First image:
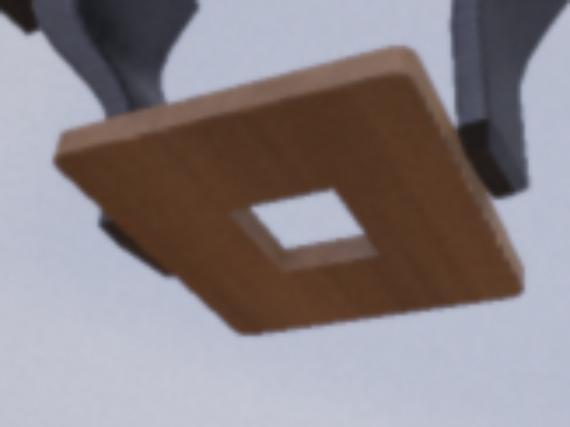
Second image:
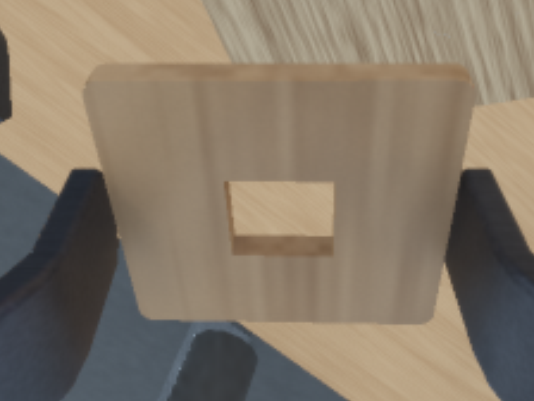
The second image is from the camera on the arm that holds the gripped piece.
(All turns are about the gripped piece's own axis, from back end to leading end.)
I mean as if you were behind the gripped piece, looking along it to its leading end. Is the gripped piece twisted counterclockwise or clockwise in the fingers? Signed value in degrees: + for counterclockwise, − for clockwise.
2
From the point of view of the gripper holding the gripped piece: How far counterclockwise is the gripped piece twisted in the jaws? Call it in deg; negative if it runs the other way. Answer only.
2
